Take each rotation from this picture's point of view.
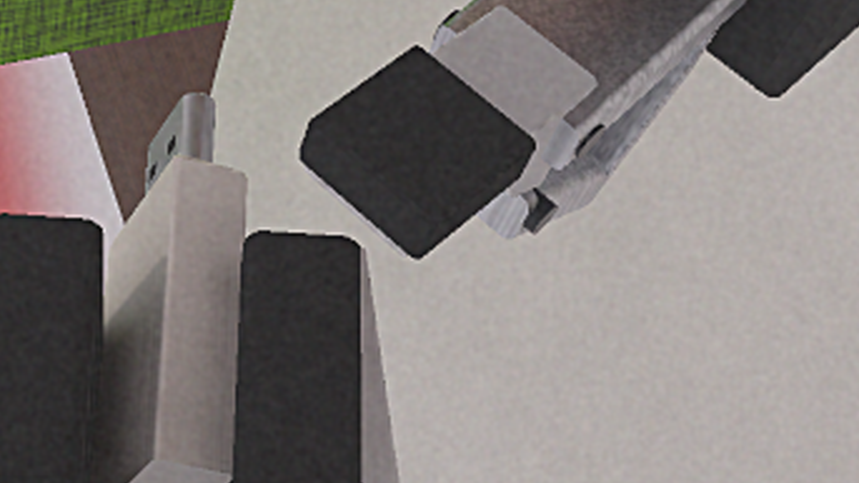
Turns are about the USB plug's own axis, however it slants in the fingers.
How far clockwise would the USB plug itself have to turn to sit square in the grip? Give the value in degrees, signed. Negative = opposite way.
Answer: -19
